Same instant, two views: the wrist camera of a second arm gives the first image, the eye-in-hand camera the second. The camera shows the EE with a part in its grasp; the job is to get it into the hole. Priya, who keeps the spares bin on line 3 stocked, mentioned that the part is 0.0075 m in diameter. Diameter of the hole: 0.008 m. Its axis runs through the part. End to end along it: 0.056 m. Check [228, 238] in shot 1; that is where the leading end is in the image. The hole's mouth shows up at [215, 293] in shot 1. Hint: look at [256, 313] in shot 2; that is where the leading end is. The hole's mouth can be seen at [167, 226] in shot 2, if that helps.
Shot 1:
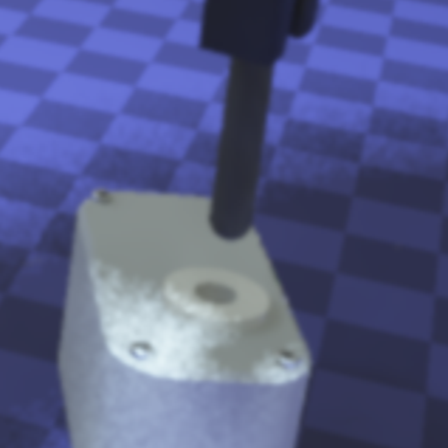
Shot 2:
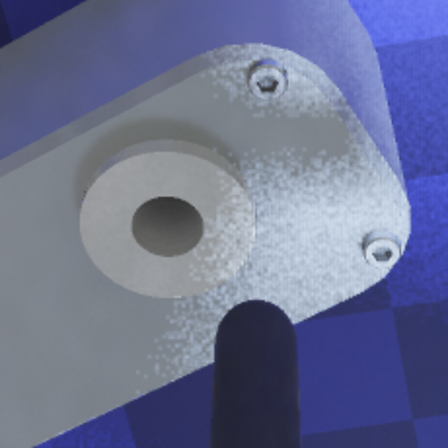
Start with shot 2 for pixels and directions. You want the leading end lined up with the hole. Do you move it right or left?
Left
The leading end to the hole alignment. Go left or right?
Left
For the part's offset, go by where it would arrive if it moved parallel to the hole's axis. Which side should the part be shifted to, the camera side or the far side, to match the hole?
The far side, 4.0 mm.
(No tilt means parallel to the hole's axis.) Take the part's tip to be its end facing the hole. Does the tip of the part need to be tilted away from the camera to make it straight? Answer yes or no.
yes
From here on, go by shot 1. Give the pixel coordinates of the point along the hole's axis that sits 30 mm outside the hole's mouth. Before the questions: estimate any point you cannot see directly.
[241, 142]
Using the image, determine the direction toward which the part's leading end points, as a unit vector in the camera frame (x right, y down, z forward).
[-0.06, 0.93, 0.36]
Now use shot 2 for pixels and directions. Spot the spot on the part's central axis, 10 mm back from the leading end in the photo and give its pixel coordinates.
[255, 403]
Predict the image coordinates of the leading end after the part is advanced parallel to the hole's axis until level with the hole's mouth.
[256, 202]
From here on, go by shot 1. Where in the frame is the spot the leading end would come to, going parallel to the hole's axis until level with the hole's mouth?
[213, 321]
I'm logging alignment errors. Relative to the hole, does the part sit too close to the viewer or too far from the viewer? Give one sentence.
It sits too close to the viewer.
